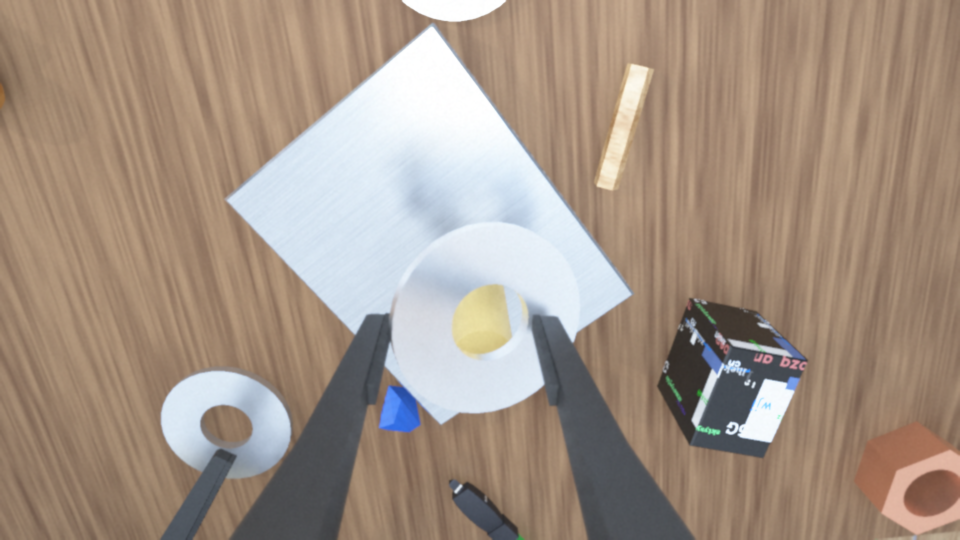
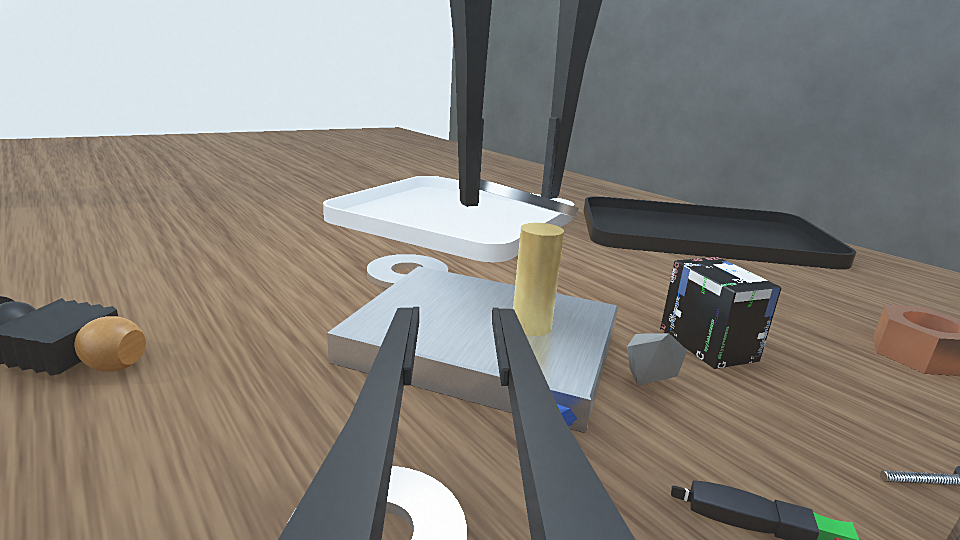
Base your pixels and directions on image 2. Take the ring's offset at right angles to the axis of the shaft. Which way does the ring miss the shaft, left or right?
left
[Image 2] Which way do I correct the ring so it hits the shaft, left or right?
right
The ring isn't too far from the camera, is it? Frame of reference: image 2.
Yes, it is.
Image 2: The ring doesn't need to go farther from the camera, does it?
No, it doesn't.
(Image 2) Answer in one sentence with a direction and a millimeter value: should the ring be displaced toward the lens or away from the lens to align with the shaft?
It should be displaced 14 mm toward the lens.
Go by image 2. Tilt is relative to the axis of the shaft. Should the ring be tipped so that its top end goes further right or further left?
left
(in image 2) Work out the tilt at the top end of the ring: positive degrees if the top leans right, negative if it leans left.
+11°
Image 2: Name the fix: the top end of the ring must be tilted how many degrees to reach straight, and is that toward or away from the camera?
14 degrees toward the camera
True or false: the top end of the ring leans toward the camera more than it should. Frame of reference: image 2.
False
